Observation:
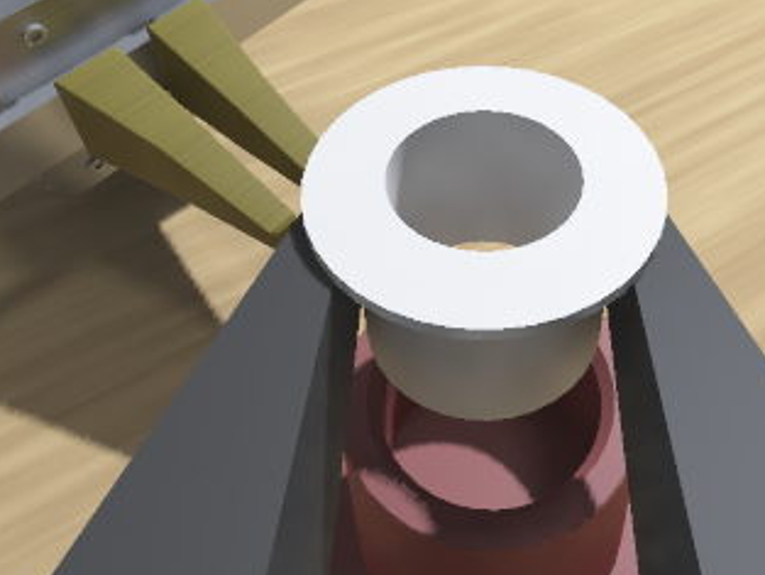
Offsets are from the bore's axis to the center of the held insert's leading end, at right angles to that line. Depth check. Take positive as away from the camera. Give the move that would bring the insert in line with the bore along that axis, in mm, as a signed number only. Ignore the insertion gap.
-2
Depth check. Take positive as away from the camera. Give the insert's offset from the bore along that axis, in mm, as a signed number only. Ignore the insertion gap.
+2
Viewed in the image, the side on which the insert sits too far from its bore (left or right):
Left
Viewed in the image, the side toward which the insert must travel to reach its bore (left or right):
Right
